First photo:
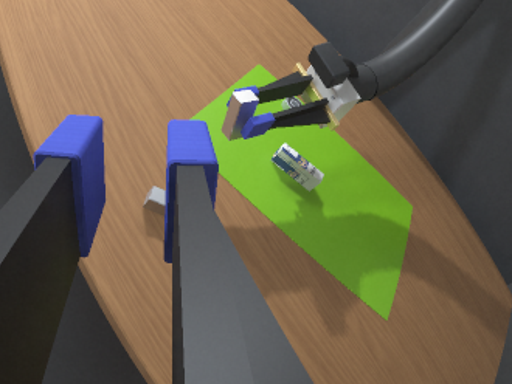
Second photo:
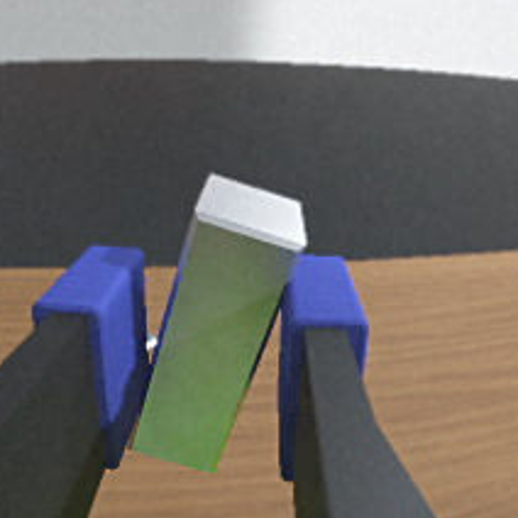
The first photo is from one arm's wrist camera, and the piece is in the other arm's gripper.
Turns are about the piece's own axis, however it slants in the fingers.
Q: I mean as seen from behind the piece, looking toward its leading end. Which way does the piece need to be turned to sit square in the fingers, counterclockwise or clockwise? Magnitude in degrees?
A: Counterclockwise, 16°
